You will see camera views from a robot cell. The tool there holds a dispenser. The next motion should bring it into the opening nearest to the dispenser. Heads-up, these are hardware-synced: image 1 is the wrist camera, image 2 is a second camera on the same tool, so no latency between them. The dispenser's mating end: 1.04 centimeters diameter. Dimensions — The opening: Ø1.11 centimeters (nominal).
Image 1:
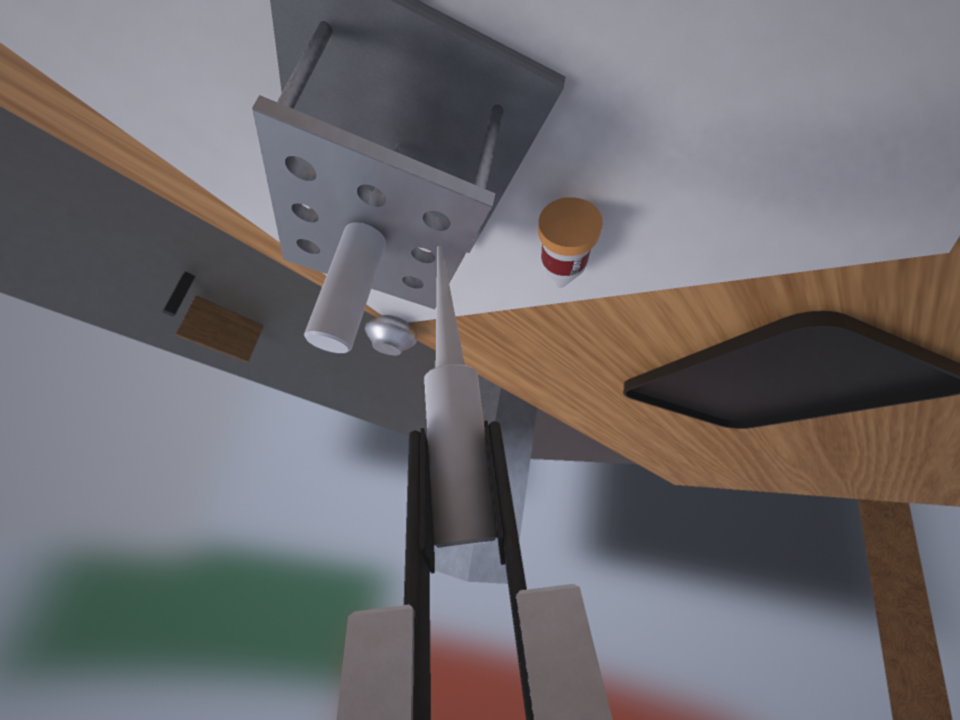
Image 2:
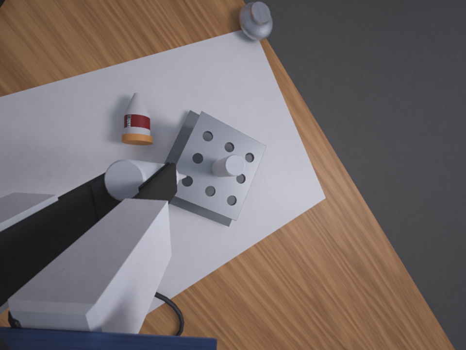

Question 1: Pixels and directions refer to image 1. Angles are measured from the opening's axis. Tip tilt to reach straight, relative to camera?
8° toward the camera.
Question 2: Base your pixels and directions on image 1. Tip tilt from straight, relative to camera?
8° away from the camera.
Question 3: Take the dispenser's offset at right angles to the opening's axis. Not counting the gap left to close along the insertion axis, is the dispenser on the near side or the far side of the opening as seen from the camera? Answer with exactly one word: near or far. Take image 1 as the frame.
far
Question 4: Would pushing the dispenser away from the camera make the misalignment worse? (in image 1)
Yes
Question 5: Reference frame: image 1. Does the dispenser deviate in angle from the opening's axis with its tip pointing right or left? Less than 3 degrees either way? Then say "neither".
left
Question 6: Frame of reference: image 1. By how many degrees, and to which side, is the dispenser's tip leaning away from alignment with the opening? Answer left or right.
15 degrees, left
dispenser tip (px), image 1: [439, 247]
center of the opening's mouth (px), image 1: [436, 221]
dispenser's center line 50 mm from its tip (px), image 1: [449, 361]
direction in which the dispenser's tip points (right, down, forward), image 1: [-0.11, -0.90, 0.43]
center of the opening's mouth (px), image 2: [187, 181]
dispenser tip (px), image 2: [185, 176]
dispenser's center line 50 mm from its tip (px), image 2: [168, 177]
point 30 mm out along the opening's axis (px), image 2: [189, 181]
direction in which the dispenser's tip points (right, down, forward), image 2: [0.00, -0.01, 1.00]
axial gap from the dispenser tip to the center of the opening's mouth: 8.8 mm
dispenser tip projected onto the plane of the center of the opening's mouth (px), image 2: [184, 176]
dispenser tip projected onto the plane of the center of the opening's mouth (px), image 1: [444, 230]
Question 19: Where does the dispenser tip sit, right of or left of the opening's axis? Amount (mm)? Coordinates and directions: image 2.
left, 2.5 mm
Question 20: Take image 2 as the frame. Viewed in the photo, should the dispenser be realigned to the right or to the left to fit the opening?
Right
